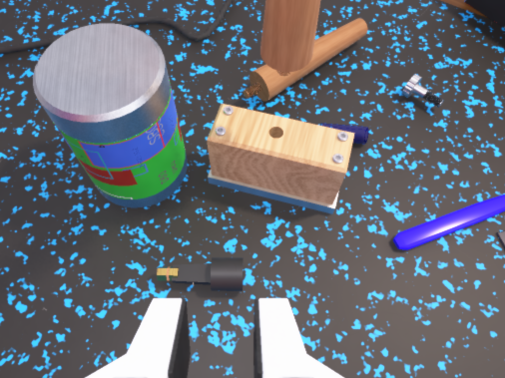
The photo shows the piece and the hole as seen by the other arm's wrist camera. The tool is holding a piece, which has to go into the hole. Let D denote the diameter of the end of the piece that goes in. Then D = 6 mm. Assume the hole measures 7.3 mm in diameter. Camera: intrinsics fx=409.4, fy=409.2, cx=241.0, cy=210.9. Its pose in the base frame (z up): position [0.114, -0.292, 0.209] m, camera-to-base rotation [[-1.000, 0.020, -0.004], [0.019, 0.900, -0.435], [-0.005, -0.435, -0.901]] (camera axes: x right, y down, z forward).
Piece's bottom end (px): (284, 70)
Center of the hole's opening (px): (276, 132)
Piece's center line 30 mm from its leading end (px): (292, 9)
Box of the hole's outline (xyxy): [269, 126, 283, 138]
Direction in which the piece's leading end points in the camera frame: [0.00, 0.39, 0.92]
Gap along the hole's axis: 39.4 mm
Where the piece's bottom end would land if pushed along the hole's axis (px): (277, 129)
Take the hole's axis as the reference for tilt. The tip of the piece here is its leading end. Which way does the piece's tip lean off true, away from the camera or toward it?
Away
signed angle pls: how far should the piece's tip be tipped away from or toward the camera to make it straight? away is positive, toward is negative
-3°
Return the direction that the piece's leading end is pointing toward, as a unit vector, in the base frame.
[0.00, -0.05, -1.00]
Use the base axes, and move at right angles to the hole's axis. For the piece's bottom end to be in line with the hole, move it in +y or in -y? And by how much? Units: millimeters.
+y, 1.7 mm
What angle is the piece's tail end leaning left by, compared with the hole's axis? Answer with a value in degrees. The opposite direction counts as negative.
0
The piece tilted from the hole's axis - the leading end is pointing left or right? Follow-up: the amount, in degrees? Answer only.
0°
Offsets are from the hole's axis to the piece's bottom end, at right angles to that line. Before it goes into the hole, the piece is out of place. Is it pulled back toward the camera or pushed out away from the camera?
Pushed out
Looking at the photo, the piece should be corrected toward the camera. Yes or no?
Yes
